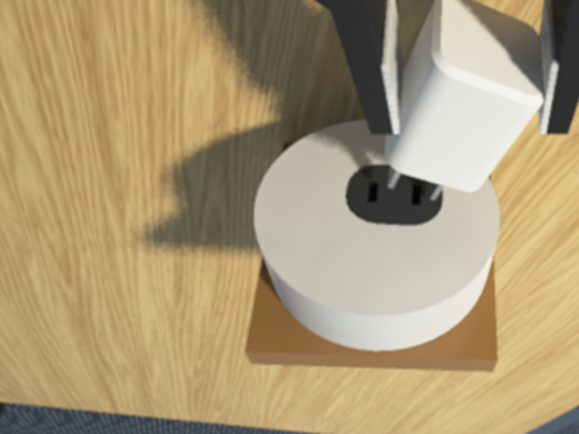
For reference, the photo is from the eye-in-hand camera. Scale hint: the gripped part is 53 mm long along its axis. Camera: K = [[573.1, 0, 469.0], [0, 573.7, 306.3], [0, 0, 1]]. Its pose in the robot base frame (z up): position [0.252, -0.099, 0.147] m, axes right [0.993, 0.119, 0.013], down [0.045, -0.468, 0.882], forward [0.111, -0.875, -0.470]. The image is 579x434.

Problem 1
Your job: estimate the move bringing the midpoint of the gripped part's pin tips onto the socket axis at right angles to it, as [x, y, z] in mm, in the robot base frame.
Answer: [-4.8, 0.0, -0.1]
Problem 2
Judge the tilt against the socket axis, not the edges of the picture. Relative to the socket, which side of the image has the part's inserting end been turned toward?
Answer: Left
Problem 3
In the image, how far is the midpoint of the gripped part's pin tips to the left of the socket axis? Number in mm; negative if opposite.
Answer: -4.8
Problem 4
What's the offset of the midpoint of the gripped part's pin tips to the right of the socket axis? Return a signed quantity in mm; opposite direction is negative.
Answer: +4.8
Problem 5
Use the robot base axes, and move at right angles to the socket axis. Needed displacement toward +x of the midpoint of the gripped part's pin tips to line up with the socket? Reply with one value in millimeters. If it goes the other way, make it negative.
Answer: -4.8
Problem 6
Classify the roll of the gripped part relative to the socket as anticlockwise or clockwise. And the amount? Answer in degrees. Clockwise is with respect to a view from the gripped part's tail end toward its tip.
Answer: 1° clockwise
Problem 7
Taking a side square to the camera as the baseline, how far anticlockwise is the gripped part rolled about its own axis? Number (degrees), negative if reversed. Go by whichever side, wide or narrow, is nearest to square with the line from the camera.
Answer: +20
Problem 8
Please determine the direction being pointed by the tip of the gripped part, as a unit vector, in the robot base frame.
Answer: [-0.30, -0.95, -0.03]
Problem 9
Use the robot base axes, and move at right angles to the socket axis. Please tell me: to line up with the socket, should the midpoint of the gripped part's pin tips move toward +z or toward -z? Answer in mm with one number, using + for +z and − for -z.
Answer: -0.1
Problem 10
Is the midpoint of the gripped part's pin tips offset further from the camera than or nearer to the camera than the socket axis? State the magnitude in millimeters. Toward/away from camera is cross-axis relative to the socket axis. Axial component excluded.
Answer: 0.2 mm nearer
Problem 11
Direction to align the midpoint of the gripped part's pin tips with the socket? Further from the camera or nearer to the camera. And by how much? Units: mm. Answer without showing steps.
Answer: 0.2 mm further
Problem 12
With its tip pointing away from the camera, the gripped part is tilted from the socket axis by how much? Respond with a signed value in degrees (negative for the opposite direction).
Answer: +2
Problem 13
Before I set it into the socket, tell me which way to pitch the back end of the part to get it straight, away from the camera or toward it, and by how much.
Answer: Away from the camera by 2°
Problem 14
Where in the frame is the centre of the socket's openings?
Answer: (394, 193)
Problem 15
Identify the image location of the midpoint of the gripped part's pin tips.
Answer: (411, 185)
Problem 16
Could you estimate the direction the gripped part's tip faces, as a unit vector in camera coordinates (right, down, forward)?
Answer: [-0.41, 0.40, 0.82]
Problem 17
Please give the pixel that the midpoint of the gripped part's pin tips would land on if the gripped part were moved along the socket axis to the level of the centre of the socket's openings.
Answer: (411, 194)
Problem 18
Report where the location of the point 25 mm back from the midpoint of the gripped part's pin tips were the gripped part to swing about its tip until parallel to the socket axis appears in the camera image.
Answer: (414, 120)
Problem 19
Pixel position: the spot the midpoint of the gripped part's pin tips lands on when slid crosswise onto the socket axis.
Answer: (394, 184)
